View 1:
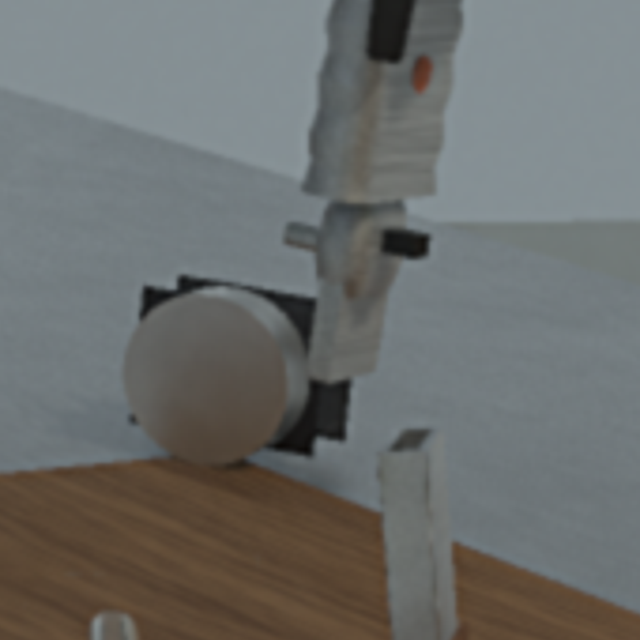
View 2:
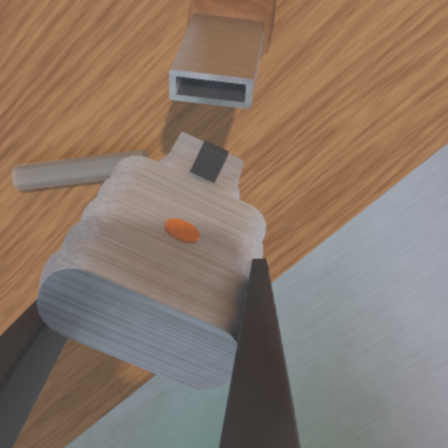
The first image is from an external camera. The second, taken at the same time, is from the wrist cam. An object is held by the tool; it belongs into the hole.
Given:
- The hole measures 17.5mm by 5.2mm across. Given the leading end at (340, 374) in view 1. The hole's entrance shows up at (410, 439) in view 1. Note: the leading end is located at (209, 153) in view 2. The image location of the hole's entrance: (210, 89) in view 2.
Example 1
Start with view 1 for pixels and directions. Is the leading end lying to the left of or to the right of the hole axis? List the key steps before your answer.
Leading end at (340, 374), hole at (410, 439)
Gap along the axis ≈ 12.3 mm
Pushed straight in, it lands at (346, 444)
Its miss has a component of 64.2 px to the left
Scale that way ≈ 5.82 px/mm
Offset = 64.2 / 5.82 = 11.0 mm
Answer: Left
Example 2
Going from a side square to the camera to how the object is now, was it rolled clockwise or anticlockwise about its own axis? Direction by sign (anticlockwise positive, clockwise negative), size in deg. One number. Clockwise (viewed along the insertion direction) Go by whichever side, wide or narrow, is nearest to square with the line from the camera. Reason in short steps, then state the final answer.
Across its leading end, its midline runs from (330, 372) to (351, 377)
Square to the camera, that would run from (328, 373) to (353, 376)
So it's rolled about 28° clockwise
Answer: -28
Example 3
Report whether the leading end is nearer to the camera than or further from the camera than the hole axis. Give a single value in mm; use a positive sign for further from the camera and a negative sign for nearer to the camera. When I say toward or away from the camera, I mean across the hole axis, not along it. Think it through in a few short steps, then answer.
View 1: leading end at (340, 374), hole at (410, 439)
View 2: leading end at (209, 153), hole at (210, 89)
Let g be the gap along the axis, d the offset away from view 1's camera, and s the offset to the right in view 1
s ≈ -11.0 mm
In view 1 it looks 12.0 mm out along the axis: 0.98 g + 0.2 d = 12.0
In view 2 it looks 4.2 mm across the axis (right is positive): -0.92 d - 0.38 s = 4.2
Solving: g = 12.2 mm, d = 0.0 mm
Answer: 0.0
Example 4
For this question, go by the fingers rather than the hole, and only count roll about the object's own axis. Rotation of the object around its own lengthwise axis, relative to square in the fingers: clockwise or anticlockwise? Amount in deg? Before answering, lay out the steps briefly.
Across its leading end, its midline runs from (330, 372) to (351, 377)
Square in the fingers, that would run from (328, 373) to (353, 376)
So it's rolled about 30° clockwise
Answer: 30° clockwise
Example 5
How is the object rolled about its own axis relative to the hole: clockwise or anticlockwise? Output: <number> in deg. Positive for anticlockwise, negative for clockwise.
-20
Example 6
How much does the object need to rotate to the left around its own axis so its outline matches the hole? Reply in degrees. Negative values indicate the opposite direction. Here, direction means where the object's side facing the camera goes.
-20
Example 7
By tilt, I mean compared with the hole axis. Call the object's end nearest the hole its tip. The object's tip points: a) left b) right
a
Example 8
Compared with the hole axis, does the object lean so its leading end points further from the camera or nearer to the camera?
Further
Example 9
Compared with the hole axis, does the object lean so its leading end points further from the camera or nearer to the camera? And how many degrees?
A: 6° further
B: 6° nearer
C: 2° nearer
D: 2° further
D
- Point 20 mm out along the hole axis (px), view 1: (401, 325)
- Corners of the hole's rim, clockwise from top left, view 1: (403, 430), (432, 428), (418, 450), (387, 451)
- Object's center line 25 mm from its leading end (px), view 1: (363, 232)
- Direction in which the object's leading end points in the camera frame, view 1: [-0.16, 0.97, 0.19]
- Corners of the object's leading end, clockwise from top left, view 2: (183, 131), (242, 159), (235, 174), (176, 146)
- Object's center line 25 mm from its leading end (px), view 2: (193, 193)
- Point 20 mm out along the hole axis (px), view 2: (198, 131)
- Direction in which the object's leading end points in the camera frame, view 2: [0.03, -0.39, 0.92]
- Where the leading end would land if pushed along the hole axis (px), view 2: (216, 127)
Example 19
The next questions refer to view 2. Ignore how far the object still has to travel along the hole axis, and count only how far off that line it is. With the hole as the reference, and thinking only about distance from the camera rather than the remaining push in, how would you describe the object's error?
Further from the camera than the target
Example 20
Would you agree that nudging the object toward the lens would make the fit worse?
No
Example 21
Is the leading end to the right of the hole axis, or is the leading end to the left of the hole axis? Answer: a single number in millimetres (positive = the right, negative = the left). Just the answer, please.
+4.0
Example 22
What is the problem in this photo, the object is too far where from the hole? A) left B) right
B
